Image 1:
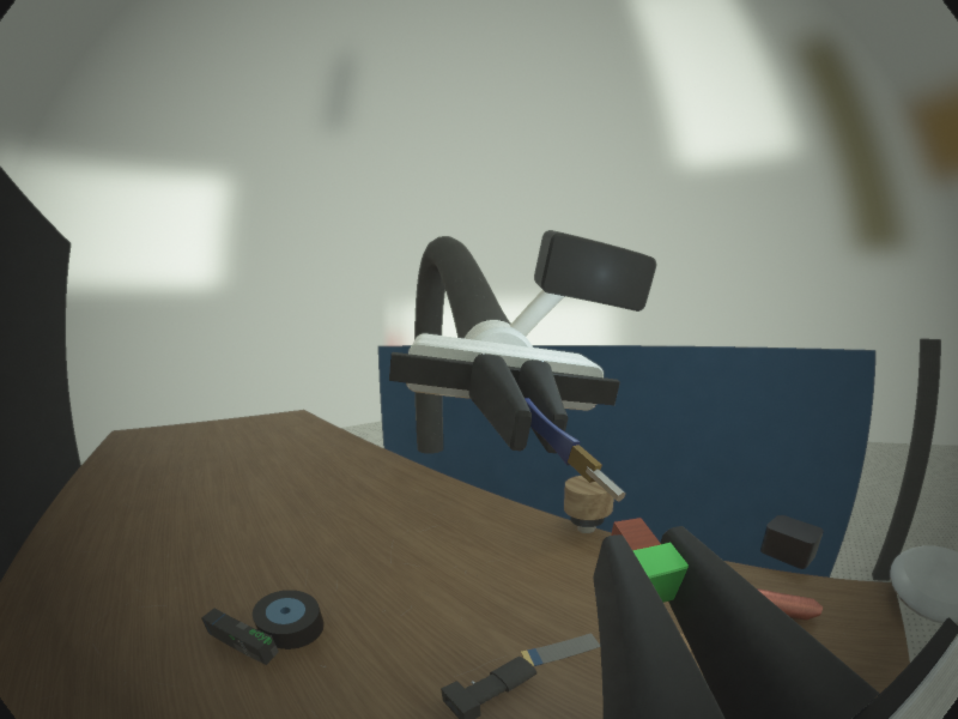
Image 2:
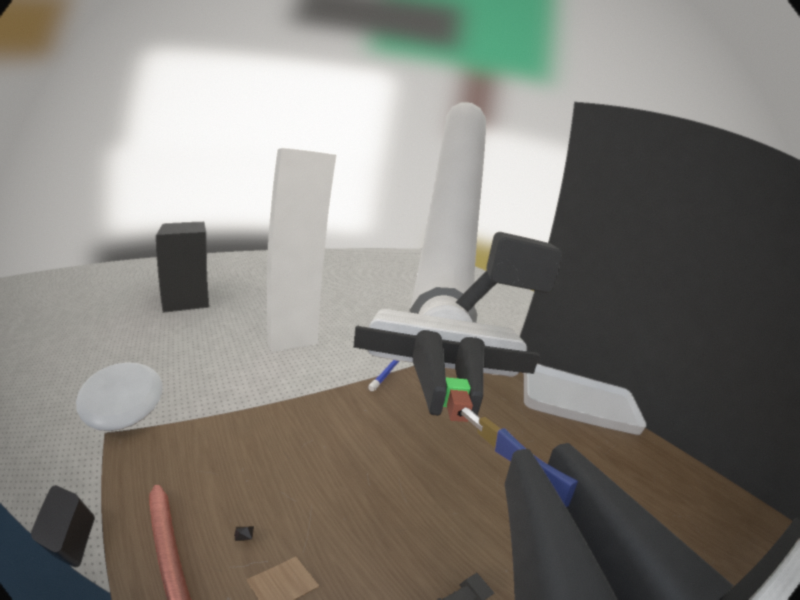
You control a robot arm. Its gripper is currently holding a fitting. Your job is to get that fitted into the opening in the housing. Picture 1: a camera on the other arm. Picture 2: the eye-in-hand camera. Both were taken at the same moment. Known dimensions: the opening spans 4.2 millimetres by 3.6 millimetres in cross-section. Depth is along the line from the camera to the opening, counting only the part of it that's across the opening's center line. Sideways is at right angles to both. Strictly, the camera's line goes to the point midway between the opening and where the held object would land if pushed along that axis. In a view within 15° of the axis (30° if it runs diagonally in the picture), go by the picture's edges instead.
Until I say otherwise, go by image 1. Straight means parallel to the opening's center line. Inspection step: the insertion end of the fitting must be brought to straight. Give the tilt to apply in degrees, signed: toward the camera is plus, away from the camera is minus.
18°
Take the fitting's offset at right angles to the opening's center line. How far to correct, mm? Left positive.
5.2 mm
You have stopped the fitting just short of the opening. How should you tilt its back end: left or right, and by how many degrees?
Right, 9°
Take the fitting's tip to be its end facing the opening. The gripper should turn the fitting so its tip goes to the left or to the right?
So the tip goes to the left.
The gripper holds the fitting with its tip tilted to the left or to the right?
The tip is tilted to the right.
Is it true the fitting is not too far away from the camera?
Yes
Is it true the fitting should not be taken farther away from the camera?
No
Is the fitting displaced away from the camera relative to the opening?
No
